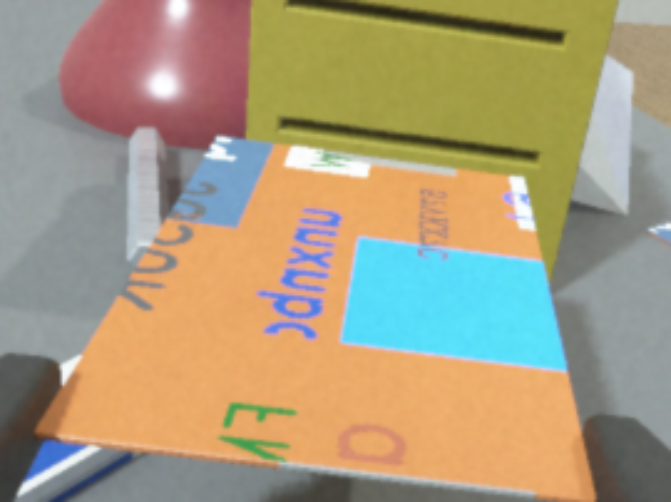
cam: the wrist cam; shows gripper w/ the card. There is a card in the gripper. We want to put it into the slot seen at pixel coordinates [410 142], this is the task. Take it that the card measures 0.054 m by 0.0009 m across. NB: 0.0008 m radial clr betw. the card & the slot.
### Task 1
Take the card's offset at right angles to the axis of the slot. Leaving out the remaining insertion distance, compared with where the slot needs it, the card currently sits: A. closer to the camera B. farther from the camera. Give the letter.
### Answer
A
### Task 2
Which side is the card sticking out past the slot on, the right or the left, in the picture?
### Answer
left
